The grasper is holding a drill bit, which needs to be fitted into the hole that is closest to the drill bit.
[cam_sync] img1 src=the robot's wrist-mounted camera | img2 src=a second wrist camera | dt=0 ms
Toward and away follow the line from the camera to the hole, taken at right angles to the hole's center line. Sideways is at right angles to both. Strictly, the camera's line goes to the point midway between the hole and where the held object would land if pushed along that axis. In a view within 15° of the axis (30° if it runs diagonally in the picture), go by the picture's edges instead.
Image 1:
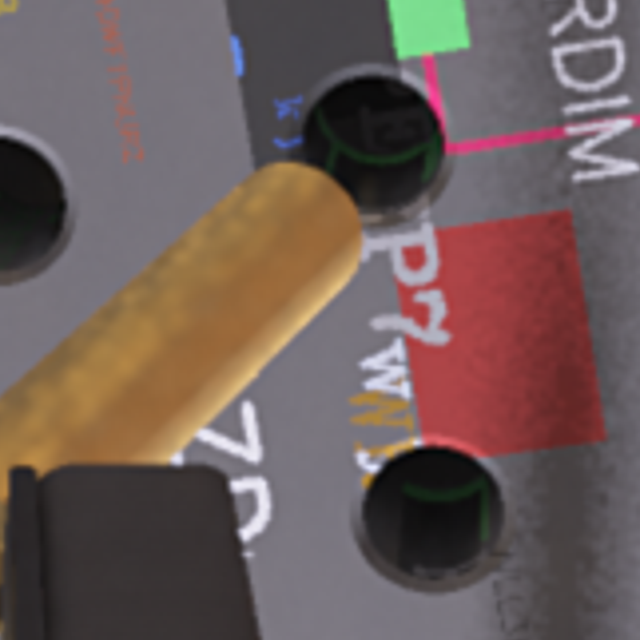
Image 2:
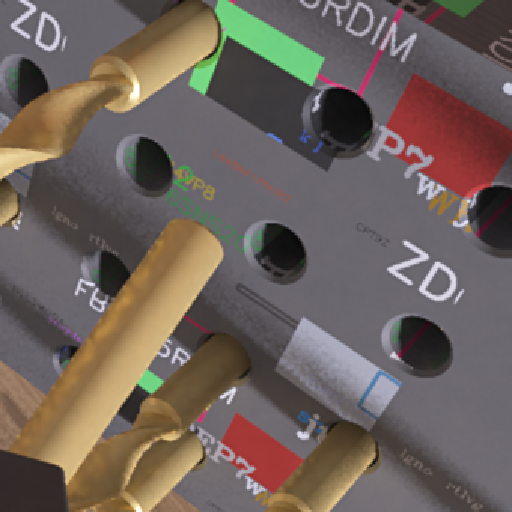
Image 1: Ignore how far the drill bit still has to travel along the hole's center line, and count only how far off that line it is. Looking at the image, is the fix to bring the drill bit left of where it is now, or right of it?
The fix is to bring it right.
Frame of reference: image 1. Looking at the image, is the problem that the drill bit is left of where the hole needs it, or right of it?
It's left of it.
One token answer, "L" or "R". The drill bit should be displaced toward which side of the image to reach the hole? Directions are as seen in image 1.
R
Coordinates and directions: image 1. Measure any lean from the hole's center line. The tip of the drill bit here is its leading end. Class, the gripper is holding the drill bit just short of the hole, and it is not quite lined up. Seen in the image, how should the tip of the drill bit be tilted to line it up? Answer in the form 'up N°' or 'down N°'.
down 10°
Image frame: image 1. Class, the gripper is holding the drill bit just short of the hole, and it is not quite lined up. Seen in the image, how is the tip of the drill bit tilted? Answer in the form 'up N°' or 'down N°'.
up 10°
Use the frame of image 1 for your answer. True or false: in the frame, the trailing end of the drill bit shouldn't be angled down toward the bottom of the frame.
True
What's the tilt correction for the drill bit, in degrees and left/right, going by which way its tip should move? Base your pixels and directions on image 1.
18° left
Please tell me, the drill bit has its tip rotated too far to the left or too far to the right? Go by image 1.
Too far to the right.
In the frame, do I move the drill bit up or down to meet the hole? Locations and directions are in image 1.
down
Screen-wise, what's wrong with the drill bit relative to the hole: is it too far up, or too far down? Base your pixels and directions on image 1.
It's too far up on the screen.
